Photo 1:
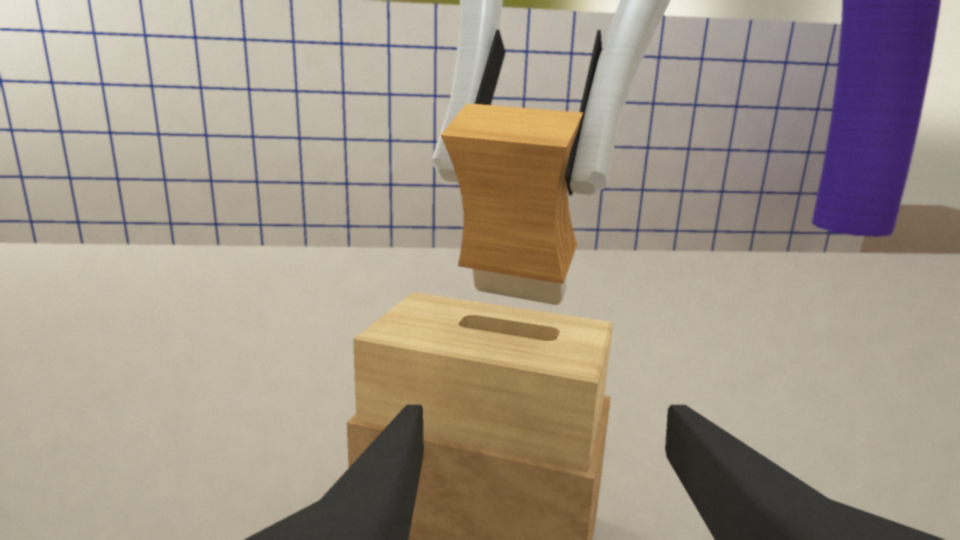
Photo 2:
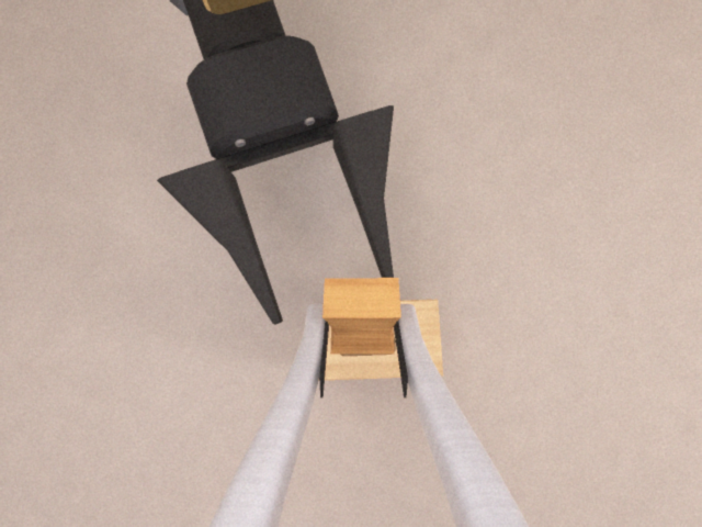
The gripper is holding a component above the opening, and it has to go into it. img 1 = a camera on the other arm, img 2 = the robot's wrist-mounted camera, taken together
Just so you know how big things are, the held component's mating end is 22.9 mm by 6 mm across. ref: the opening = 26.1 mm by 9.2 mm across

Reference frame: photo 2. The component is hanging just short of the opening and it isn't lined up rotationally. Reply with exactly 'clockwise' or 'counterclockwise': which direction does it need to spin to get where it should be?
counterclockwise

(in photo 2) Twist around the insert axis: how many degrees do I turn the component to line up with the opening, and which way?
2°, counterclockwise

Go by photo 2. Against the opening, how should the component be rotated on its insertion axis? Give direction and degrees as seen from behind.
Anticlockwise 2°

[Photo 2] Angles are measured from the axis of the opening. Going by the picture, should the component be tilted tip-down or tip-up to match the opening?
tip-up

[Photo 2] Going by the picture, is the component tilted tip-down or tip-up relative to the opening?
tip-down

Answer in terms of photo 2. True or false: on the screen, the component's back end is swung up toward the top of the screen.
True

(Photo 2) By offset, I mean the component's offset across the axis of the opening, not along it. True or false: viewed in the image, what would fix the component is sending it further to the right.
True

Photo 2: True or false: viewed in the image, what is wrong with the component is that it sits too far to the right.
False
